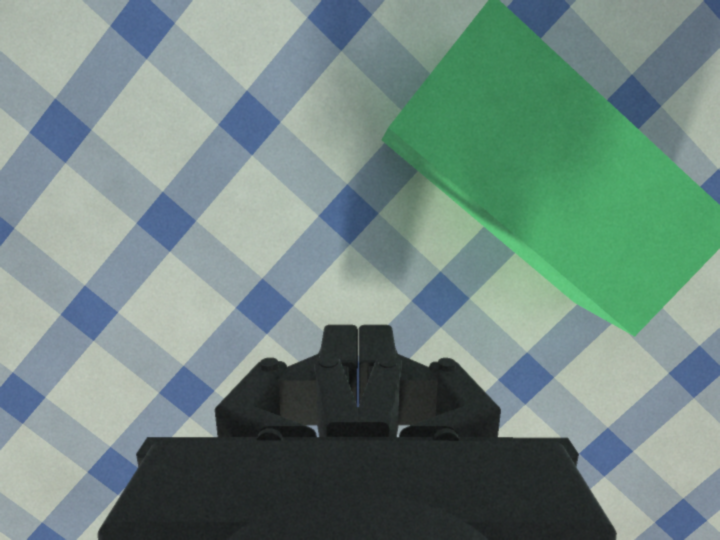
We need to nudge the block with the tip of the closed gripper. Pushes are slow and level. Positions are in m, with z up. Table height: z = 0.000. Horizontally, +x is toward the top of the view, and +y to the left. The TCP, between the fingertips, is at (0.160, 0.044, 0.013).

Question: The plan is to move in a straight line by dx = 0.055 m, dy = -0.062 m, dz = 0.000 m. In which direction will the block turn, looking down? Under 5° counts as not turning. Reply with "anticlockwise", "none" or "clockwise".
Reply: anticlockwise
